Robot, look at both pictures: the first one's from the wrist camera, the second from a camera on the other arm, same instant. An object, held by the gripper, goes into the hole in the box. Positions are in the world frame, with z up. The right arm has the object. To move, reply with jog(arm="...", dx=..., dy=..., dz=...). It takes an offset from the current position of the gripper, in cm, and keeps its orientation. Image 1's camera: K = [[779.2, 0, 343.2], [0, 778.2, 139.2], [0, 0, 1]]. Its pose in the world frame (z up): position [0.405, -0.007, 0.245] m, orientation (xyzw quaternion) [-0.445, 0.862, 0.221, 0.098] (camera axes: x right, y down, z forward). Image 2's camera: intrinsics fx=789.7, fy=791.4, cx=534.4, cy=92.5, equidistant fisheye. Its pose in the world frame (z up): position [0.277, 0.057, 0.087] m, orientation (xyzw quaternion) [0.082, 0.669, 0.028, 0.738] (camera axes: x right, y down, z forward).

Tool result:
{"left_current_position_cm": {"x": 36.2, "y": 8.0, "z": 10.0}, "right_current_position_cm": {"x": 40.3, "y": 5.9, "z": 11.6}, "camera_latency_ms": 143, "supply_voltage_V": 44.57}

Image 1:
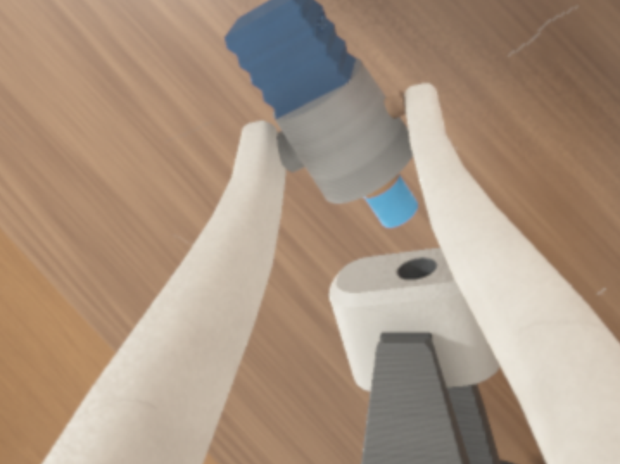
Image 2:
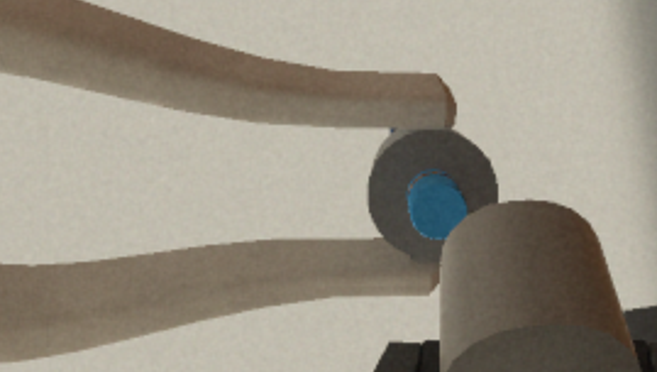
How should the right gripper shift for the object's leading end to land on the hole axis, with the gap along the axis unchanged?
jog(arm="right", dx=0.2, dy=0.2, dz=-0.9)

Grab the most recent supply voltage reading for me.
44.57 V
